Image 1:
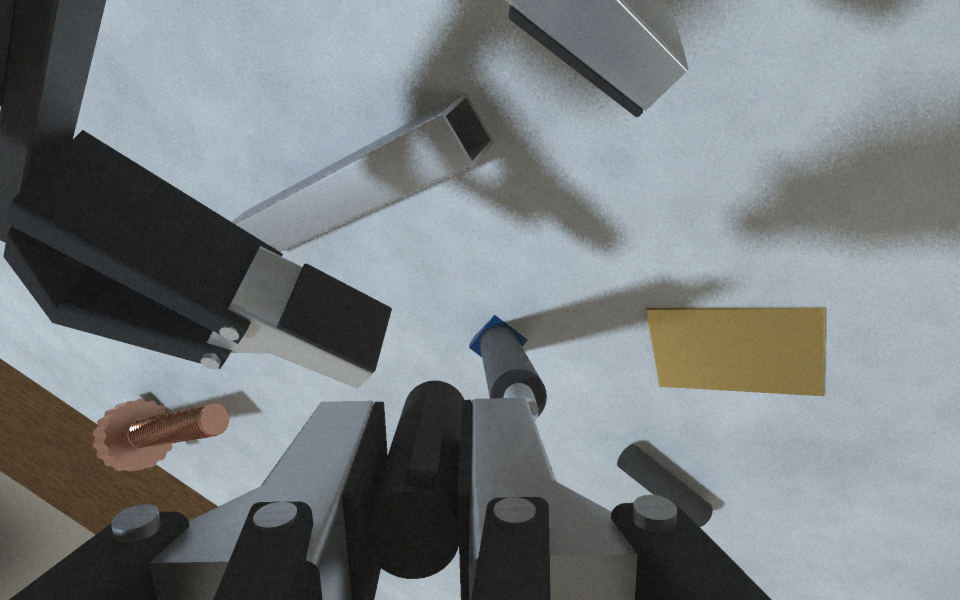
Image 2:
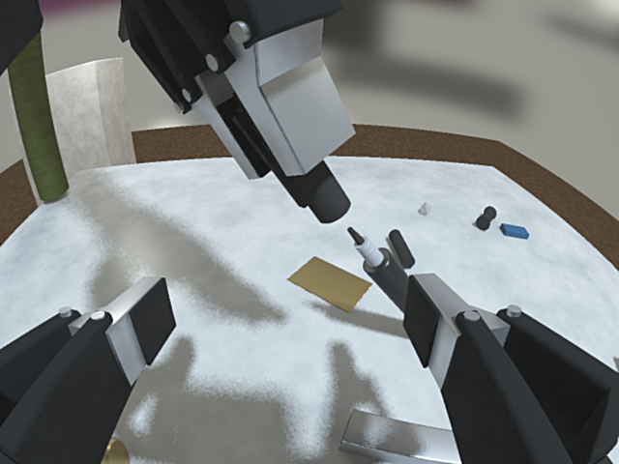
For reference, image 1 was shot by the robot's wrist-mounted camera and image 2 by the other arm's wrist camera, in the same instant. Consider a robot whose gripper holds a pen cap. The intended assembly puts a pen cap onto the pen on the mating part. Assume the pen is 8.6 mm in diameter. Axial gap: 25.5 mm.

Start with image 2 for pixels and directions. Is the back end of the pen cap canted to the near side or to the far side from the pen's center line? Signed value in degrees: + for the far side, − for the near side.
1

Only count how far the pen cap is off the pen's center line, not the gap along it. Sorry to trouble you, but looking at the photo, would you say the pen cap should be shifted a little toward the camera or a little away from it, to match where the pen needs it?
away

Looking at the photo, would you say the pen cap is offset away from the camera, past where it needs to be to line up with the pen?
No

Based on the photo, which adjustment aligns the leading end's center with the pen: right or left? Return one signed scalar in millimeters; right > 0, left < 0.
0

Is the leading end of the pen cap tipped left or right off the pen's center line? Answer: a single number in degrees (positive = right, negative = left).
-6

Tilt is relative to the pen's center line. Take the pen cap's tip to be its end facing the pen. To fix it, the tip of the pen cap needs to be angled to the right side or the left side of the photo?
It needs to be angled to the right side.
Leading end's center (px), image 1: (435, 409)
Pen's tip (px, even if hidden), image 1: (528, 422)
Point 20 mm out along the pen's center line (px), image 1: (538, 449)
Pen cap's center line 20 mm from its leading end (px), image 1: (427, 452)
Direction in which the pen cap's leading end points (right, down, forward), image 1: [0.00, -0.19, 0.98]
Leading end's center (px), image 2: (334, 211)
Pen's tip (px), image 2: (349, 228)
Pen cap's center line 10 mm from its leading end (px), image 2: (319, 189)
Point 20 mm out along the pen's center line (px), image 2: (323, 198)
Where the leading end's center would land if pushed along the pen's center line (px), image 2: (372, 254)
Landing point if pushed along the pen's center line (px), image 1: (439, 381)
